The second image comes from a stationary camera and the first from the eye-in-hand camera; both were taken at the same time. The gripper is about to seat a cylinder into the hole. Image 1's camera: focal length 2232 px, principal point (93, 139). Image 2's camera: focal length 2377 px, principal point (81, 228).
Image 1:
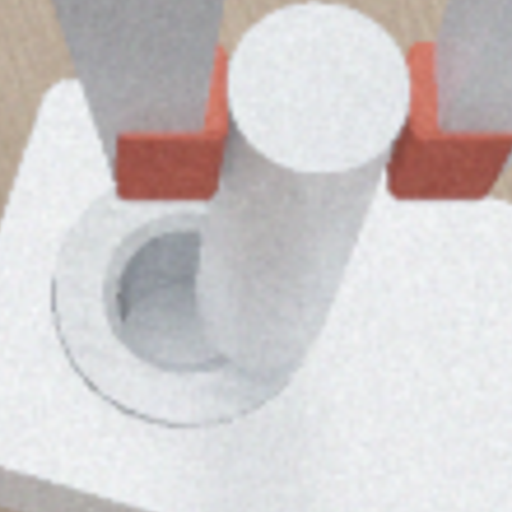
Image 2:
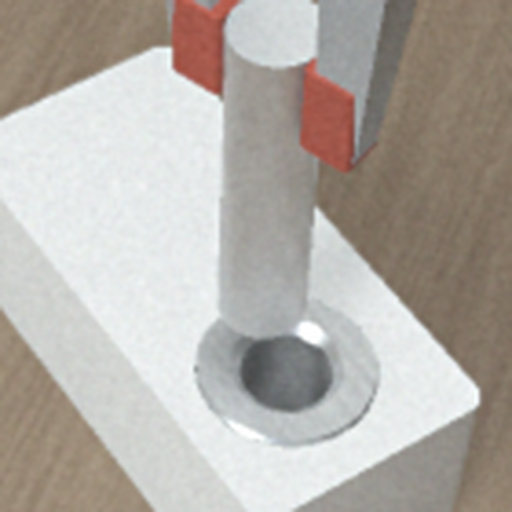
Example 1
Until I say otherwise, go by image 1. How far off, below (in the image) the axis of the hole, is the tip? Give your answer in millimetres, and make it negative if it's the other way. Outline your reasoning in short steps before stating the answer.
Tip at (261, 300), hole at (185, 292)
Gap along the axis ≈ 7.1 mm
Pushed straight in, it lands at (258, 316)
Its miss has a component of 25.0 px down in the image
Scale that way ≈ 9.35 px/mm
Offset = 25.0 / 9.35 = 2.7 mm
Answer: 2.7
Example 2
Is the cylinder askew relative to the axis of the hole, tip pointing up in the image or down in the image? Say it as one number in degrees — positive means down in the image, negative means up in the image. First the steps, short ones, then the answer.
Tip at (261, 300)
50 mm back along its center line: (306, 133)
If it were straight, that would be at (291, 148)
The difference has a component of 14.3 px up in the image
At about 11.93 px/mm, that's 14.3 / 11.93 = 1.2 mm
Its back end leans asin(1.2 / 50) = 1° that way, so its tip points down in the image
Answer: 1
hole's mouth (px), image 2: (287, 365)
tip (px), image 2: (262, 301)
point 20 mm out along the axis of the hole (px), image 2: (297, 286)
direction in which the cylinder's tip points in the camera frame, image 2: [0.03, 0.62, 0.78]
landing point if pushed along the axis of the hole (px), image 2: (259, 329)
